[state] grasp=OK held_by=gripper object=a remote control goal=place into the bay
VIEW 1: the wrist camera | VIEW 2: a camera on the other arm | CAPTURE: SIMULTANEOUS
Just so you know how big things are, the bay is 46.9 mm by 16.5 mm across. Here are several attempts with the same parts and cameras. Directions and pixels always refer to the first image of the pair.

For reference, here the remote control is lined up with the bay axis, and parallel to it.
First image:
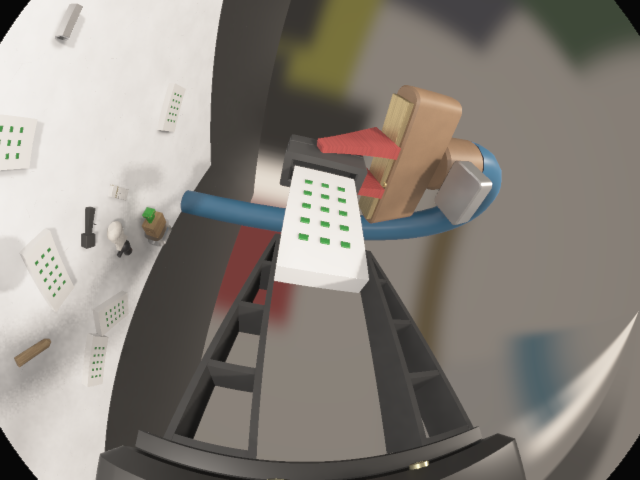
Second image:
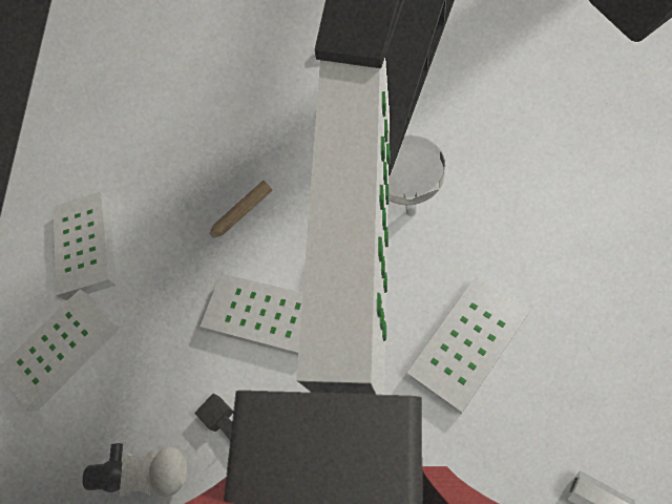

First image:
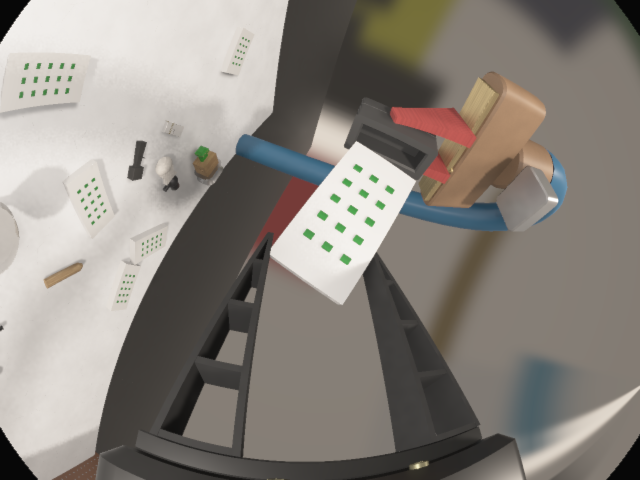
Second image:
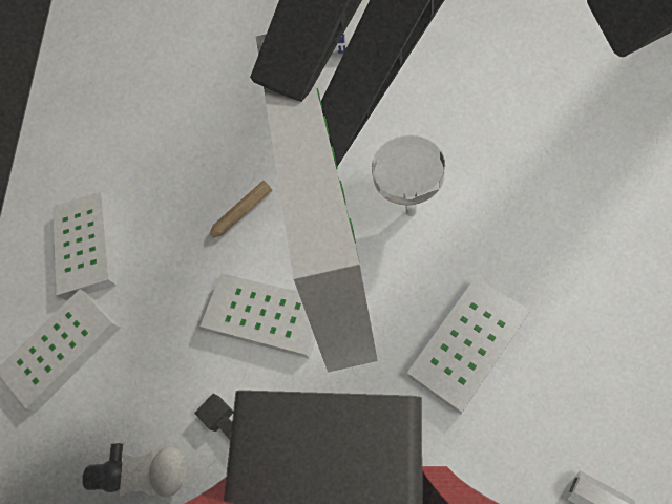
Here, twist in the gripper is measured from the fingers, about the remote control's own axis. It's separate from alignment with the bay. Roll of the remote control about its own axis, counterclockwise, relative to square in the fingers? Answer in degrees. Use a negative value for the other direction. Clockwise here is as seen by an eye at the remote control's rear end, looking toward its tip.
+7

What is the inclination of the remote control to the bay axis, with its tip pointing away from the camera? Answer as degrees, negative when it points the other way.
-10

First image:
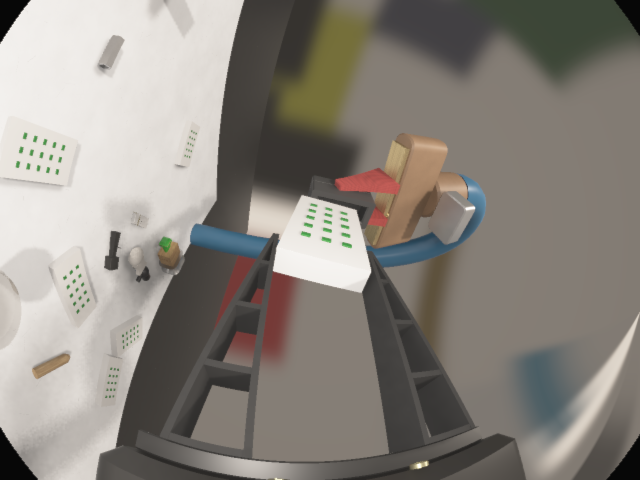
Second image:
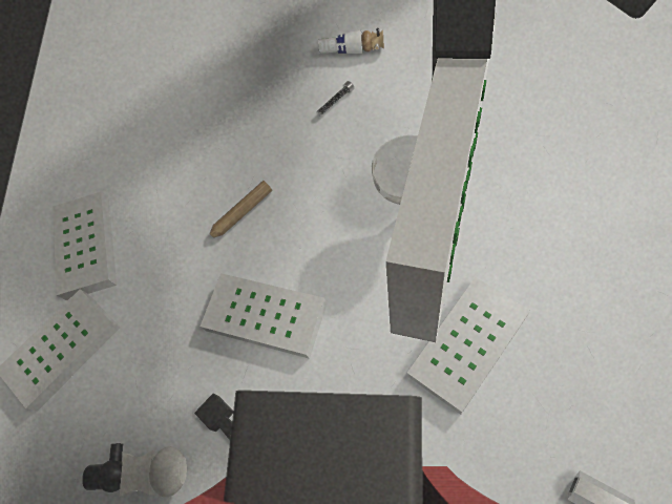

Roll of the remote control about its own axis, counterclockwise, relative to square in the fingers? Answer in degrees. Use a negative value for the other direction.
-1

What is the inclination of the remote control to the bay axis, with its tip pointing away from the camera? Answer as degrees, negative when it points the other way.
+13

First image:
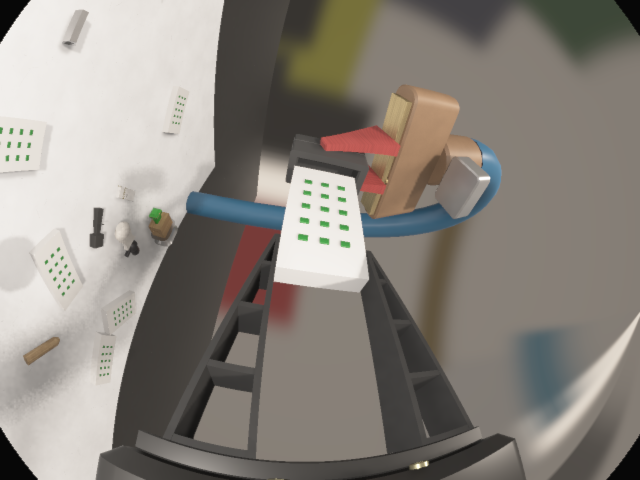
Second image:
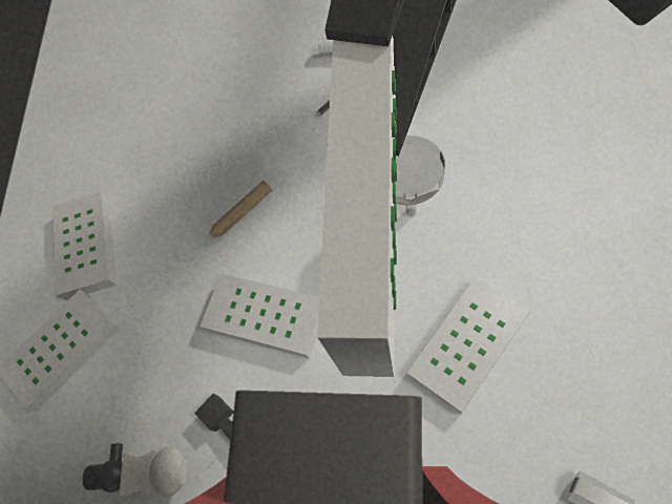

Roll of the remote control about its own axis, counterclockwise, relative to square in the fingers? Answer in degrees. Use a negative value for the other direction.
+2

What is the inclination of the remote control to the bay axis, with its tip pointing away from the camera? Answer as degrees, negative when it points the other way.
0

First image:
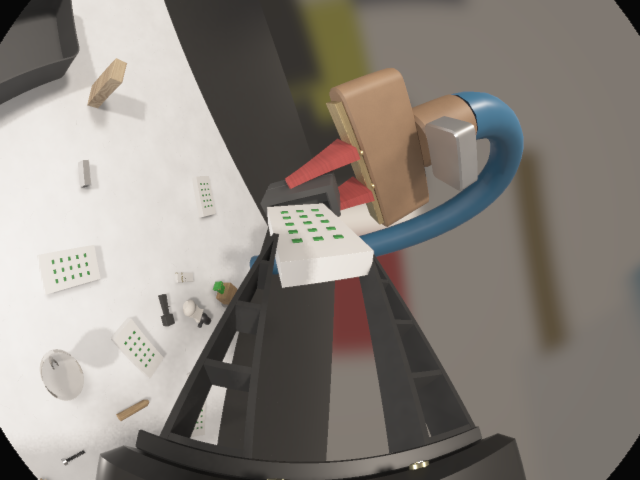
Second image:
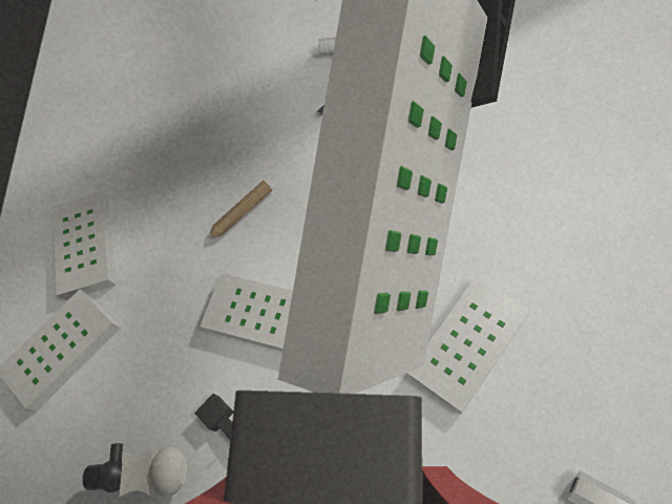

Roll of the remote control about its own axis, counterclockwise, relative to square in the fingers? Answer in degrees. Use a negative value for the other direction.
+13

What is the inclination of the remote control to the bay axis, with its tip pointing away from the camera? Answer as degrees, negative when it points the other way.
+21

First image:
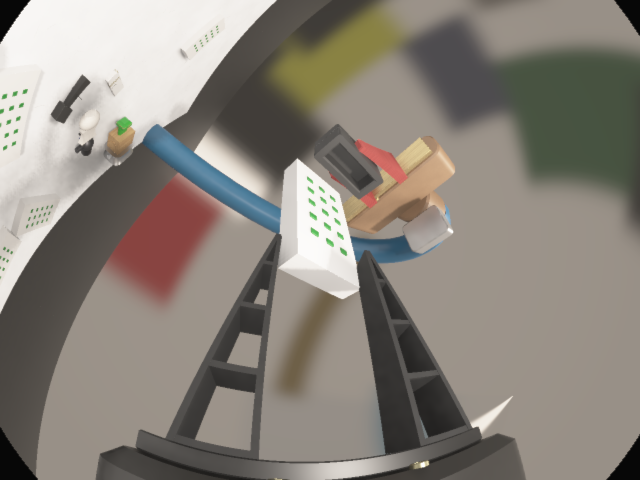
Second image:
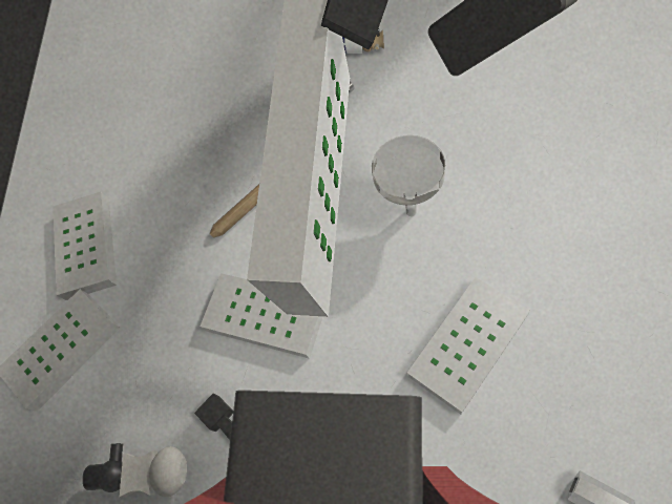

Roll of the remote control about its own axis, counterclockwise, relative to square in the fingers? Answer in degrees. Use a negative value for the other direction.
-31

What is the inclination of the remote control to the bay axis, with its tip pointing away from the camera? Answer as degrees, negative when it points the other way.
-2
